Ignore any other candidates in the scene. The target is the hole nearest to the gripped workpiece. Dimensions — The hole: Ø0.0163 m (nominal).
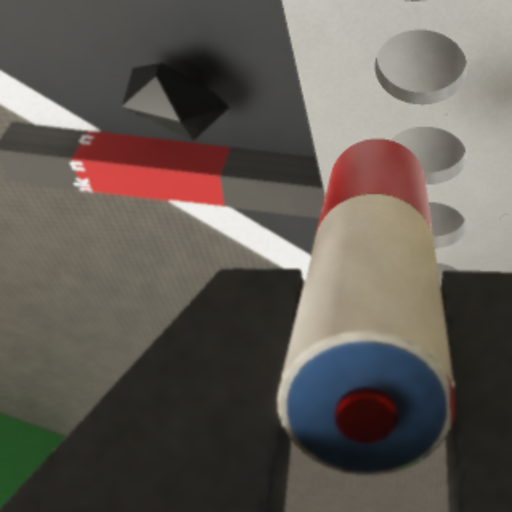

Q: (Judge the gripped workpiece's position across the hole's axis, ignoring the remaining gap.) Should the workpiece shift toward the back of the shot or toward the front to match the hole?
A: Toward the front

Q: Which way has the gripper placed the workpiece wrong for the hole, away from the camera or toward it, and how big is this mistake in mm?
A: Away from the camera, 0.9 mm.

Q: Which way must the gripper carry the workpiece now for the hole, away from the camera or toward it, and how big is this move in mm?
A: Toward the camera, 0.9 mm.

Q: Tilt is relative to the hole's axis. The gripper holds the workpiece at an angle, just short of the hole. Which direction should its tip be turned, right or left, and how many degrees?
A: Right, 2.4 degrees

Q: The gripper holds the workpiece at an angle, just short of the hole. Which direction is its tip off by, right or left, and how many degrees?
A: Left, 2.4 degrees

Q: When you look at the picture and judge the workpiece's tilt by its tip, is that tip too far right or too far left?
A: The tip is too far left.

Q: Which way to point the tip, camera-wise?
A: Toward the camera.

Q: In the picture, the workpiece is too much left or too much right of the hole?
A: Too much left

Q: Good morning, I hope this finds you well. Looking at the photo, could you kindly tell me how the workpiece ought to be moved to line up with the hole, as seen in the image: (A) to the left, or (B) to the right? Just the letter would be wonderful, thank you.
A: B

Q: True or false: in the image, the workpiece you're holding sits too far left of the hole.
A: True
